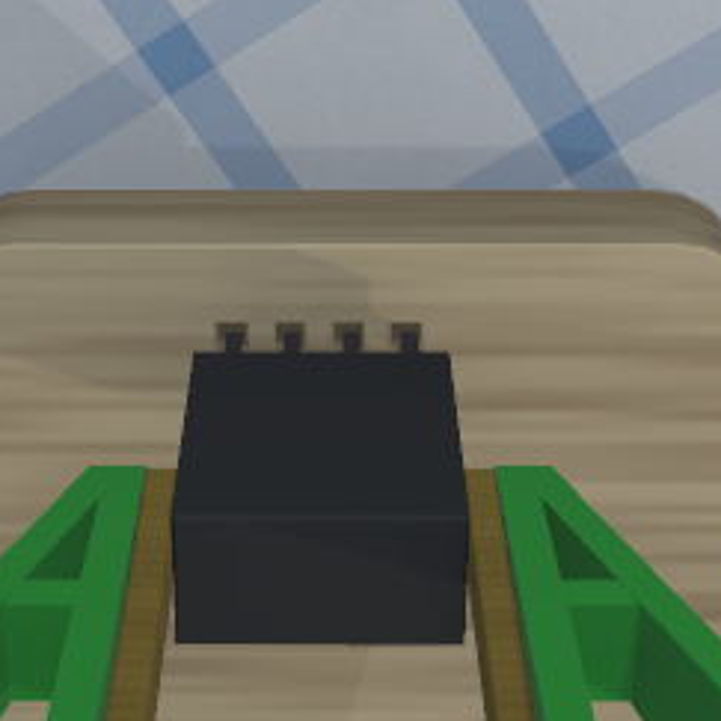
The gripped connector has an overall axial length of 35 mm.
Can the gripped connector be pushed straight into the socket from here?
Yes. It's lined up and straight, so guide it straight in.
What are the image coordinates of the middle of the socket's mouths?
x=318, y=363
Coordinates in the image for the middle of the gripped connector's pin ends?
x=321, y=365
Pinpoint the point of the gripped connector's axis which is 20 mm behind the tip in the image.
x=320, y=480
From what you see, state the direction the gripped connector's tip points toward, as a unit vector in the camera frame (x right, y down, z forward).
[0.00, -0.45, 0.89]
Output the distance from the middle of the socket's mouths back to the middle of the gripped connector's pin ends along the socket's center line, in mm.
0.2
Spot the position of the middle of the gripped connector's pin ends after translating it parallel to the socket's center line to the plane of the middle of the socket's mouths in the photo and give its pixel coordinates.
x=321, y=364
